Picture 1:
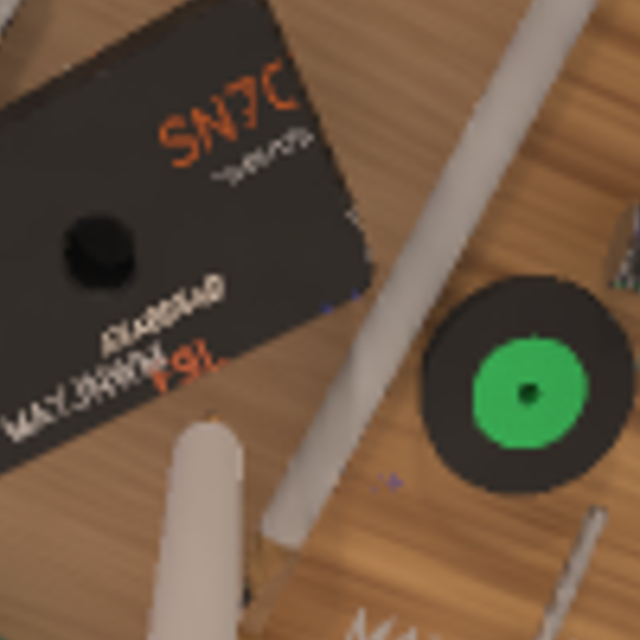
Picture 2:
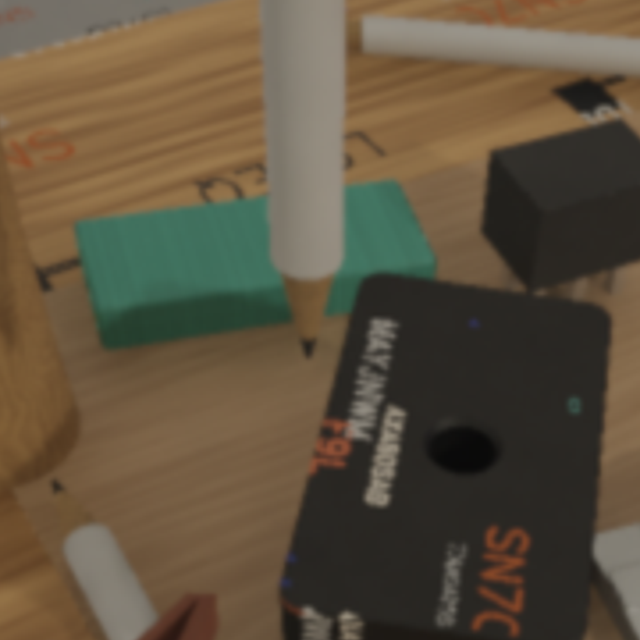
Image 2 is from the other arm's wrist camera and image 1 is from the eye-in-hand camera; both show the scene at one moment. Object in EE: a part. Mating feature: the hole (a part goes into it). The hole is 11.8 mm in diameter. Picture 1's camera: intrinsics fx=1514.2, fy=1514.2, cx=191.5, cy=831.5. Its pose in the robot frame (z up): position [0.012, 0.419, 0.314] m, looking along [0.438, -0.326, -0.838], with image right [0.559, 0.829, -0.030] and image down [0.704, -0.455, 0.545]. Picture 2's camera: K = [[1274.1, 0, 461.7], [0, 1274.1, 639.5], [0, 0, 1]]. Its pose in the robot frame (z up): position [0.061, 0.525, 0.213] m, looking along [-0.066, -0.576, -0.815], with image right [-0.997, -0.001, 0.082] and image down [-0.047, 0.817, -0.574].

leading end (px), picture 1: [210, 415]
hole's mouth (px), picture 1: [99, 258]
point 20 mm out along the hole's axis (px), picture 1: [89, 287]
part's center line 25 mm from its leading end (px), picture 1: [206, 468]
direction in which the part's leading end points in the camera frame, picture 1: [0.04, -0.54, 0.84]
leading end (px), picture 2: [308, 356]
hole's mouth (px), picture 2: [463, 445]
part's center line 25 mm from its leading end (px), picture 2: [306, 222]
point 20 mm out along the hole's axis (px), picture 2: [473, 359]
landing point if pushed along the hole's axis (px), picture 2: [310, 458]
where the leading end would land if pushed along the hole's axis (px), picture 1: [213, 372]
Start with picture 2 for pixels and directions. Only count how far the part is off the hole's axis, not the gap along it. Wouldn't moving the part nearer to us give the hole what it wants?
No
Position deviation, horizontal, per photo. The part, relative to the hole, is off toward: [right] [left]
Left
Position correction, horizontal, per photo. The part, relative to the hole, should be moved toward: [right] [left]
Right
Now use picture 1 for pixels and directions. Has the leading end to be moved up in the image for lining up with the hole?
yes
